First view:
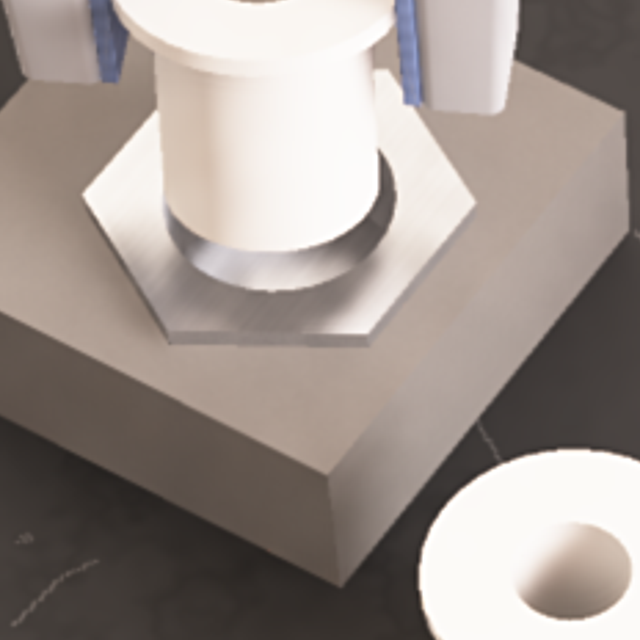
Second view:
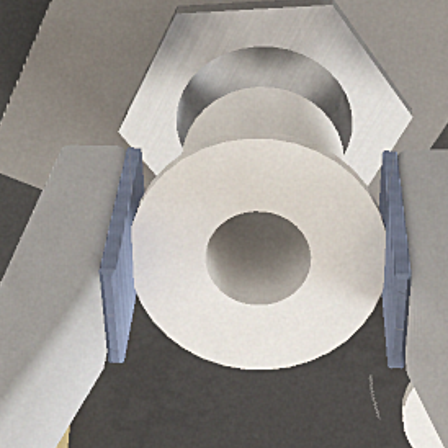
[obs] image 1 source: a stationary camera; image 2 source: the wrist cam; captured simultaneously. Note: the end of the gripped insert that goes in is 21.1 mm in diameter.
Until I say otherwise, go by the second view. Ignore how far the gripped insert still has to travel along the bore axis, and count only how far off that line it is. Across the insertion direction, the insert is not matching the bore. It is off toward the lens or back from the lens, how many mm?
Back from the lens, 2 mm.
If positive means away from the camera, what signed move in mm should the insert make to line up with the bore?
-2 mm
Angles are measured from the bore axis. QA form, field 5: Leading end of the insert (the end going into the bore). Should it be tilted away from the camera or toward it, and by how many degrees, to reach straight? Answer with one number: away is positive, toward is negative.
-11°
